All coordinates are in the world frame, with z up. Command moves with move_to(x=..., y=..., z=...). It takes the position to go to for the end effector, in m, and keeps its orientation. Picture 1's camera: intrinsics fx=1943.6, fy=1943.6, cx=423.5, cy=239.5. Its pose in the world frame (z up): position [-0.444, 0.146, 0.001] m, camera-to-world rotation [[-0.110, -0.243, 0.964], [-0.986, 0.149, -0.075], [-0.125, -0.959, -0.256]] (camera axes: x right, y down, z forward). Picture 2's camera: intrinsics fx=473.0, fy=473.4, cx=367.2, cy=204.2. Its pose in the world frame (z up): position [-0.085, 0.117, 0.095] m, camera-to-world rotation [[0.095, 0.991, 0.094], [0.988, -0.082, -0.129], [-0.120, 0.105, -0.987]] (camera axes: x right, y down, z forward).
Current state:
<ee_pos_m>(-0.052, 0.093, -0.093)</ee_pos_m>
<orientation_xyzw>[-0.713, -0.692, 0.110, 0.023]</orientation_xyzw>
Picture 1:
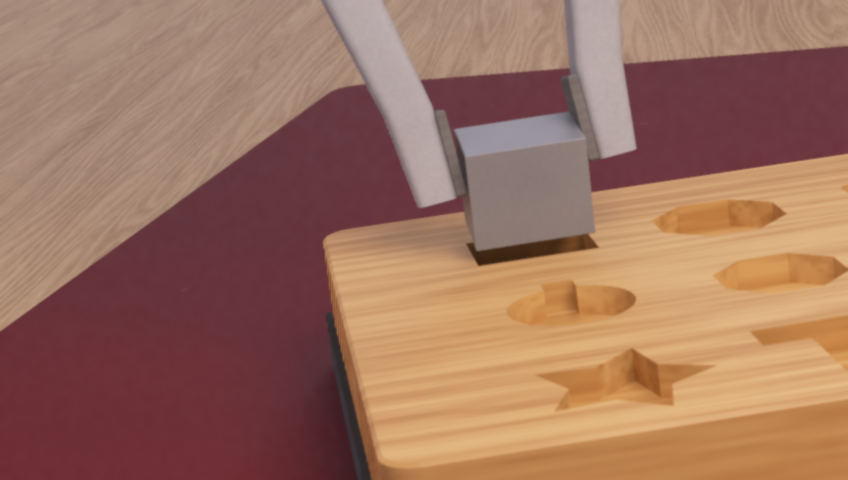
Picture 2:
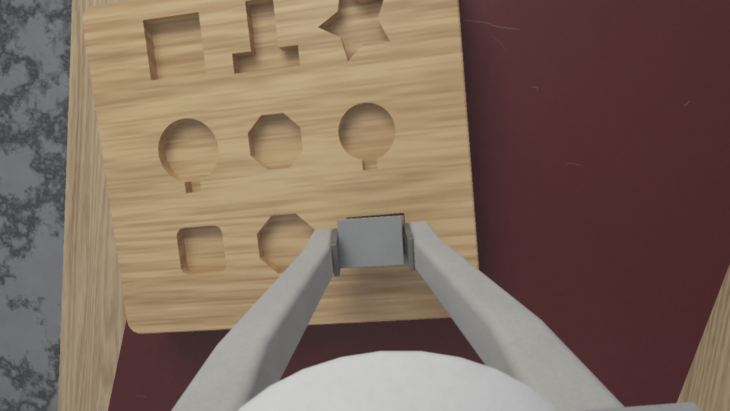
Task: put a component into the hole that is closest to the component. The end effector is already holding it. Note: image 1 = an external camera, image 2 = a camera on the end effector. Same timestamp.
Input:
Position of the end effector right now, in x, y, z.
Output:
(-0.052, 0.093, -0.093)

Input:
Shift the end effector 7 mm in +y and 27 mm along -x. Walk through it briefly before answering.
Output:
Now at (-0.052, 0.093, -0.093)
Move by (-0.027, 0.007, 0.000)
x: -0.052 - 0.027 = -0.079
y: 0.093 + 0.007 = 0.100
z: -0.093 + 0.000 = -0.093
Final answer: move_to(x=-0.079, y=0.100, z=-0.093)
